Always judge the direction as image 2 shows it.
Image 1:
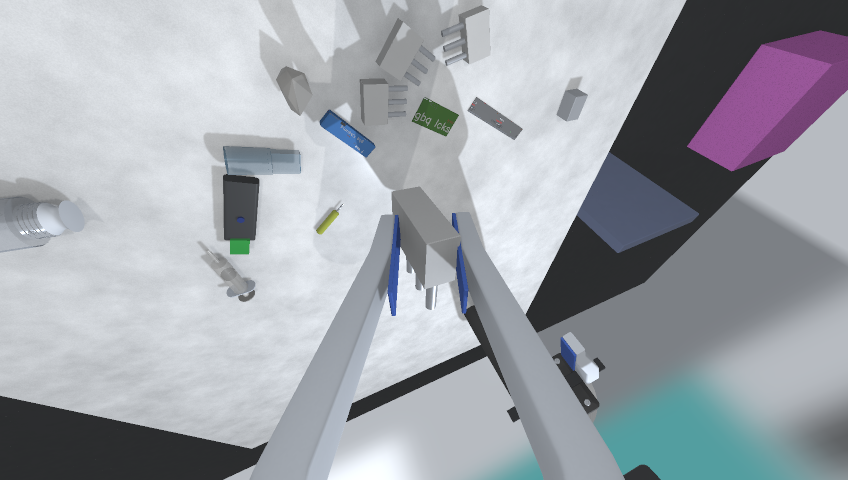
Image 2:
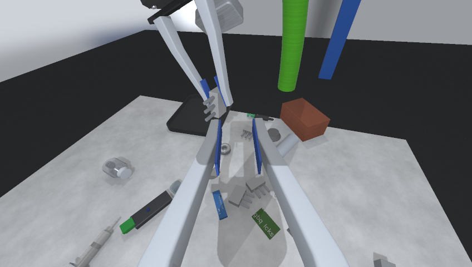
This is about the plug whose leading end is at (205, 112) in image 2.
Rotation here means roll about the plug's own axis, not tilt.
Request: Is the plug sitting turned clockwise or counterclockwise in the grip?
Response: clockwise

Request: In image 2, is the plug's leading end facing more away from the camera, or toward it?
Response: toward
